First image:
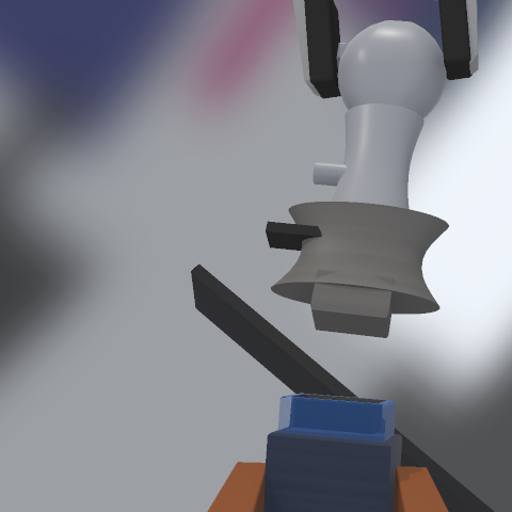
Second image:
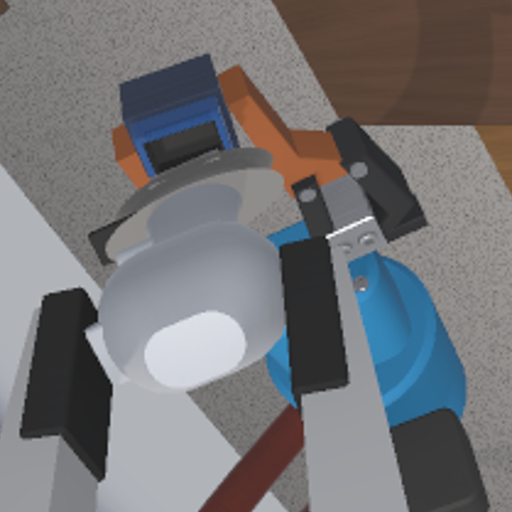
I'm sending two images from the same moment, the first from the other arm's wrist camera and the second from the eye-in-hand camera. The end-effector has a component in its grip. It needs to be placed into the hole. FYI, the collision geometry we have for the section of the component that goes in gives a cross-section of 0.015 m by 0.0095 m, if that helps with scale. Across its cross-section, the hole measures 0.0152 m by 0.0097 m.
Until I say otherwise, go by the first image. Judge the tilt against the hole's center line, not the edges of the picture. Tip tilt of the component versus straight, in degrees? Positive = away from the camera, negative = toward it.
-23°
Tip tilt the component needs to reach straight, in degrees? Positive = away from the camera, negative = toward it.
+23°
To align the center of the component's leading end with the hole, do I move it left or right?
Left
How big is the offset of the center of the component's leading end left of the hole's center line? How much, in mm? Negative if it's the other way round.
-0.9
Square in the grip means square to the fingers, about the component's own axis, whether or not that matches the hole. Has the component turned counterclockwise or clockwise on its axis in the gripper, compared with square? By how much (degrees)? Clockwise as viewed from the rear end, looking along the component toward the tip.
9 degrees counterclockwise
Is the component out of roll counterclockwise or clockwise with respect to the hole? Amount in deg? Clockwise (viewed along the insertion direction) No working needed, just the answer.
5 degrees counterclockwise
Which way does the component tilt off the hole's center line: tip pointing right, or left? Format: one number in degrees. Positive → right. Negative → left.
-5
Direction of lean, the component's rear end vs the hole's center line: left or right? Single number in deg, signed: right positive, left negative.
5
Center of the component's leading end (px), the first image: [349, 324]
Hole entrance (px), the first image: [340, 398]
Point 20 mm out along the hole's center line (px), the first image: [347, 294]
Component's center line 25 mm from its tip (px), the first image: [367, 217]
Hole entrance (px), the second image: [185, 151]
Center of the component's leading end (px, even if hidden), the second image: [193, 183]
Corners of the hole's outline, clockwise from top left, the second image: [146, 145], [212, 123], [224, 157], [160, 178]
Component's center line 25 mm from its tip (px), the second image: [193, 217]
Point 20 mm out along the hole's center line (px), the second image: [196, 207]
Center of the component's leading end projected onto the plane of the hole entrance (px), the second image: [185, 144]
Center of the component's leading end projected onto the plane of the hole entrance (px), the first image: [344, 398]
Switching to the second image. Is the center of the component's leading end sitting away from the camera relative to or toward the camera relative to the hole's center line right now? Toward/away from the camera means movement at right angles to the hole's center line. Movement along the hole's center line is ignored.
Toward
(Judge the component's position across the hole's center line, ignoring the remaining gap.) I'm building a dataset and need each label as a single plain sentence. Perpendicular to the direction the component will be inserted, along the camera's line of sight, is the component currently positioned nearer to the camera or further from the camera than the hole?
It is positioned nearer to the camera.
